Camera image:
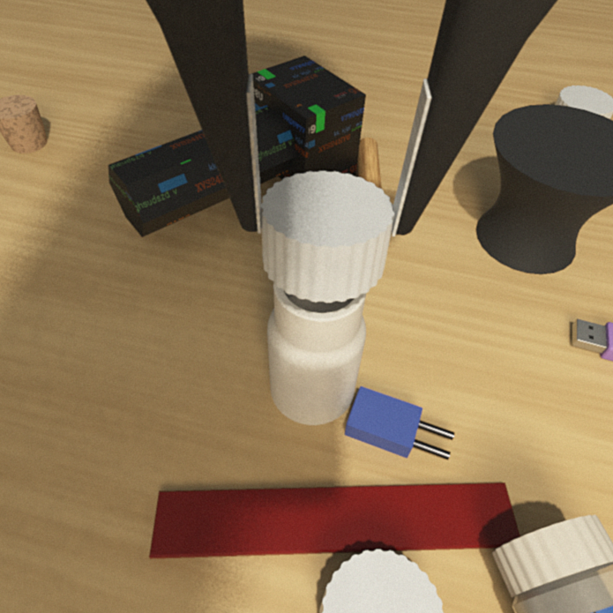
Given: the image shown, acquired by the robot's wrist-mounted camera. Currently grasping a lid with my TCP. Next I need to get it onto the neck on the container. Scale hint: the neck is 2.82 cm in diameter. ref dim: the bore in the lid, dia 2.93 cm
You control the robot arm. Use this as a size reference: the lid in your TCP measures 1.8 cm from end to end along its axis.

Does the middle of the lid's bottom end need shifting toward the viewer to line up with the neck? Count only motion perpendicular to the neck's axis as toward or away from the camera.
no

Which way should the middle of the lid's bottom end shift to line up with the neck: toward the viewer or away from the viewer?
away

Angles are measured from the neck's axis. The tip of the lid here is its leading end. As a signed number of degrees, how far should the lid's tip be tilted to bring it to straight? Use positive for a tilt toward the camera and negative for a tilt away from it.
-6°

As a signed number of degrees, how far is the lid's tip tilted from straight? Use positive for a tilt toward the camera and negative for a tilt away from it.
+6°

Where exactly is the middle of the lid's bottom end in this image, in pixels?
(323, 259)

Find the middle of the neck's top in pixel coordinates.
(320, 282)

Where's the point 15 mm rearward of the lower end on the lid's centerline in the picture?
(326, 215)

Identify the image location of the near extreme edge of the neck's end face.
(317, 318)

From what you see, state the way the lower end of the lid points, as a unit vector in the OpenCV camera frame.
[-0.04, 0.71, 0.71]

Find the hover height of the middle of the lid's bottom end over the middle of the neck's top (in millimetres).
12.3 mm

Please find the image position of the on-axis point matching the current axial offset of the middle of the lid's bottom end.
(322, 253)

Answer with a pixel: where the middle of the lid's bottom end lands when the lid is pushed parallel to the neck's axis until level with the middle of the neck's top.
(321, 288)

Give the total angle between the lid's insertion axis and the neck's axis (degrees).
6°
